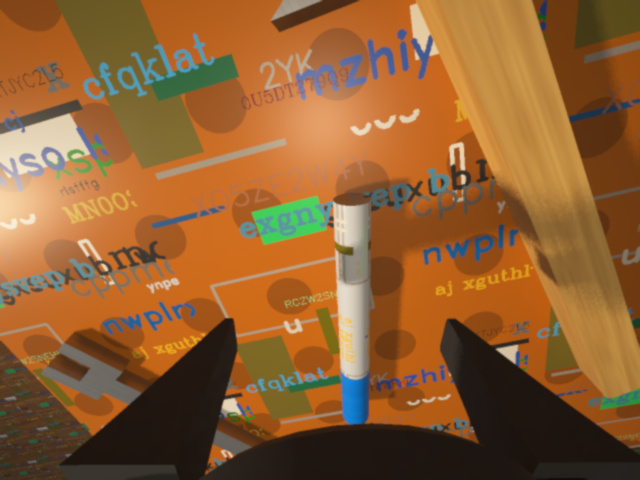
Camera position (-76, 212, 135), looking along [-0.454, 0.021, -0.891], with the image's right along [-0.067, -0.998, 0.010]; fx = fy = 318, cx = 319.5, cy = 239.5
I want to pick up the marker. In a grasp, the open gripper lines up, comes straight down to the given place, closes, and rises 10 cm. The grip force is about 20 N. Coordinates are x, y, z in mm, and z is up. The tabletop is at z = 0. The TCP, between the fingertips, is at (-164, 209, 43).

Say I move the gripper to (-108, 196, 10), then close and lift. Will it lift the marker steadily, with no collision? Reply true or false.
false

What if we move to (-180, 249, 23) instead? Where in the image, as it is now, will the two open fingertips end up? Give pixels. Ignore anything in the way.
(165, 334) and (336, 334)

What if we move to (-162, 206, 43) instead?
(241, 330) and (449, 330)

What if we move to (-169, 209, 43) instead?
(238, 344) and (441, 344)

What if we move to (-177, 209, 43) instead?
(242, 358) and (439, 358)
